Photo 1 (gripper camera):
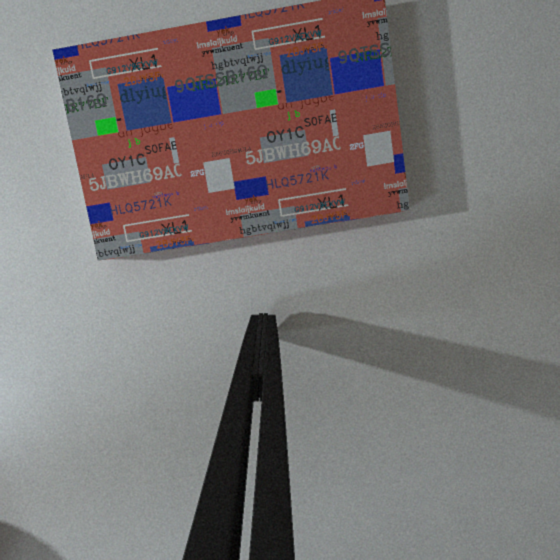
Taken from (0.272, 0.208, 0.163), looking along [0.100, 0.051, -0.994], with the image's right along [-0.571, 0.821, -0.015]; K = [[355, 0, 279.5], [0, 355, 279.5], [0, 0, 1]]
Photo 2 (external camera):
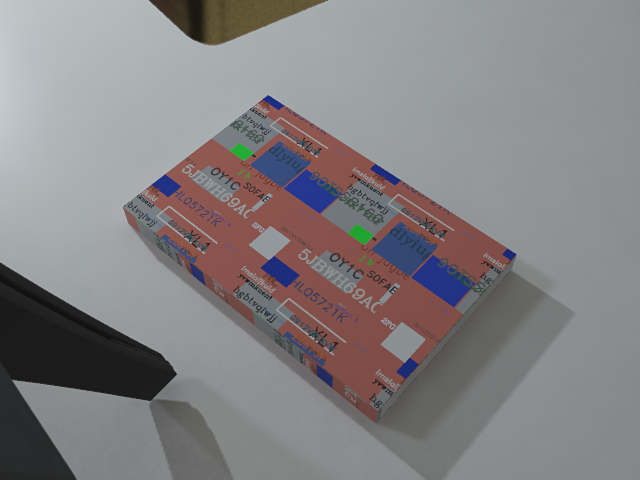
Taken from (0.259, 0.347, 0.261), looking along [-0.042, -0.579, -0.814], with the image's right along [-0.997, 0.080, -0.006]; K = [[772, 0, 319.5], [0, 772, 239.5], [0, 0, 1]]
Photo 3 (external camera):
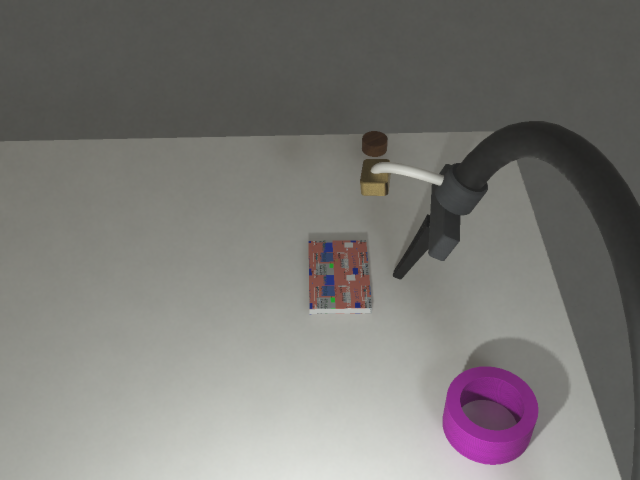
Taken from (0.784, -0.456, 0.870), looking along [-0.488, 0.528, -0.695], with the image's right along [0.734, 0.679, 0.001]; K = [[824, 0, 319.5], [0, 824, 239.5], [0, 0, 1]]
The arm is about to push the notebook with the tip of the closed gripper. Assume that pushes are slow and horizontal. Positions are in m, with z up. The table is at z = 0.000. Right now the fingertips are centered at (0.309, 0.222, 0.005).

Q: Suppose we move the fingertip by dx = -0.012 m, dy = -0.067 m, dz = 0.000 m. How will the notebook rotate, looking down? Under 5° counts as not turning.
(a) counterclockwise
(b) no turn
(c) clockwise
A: c

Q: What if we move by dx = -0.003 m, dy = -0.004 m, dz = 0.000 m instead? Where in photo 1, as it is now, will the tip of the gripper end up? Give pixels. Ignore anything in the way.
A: (260, 315)
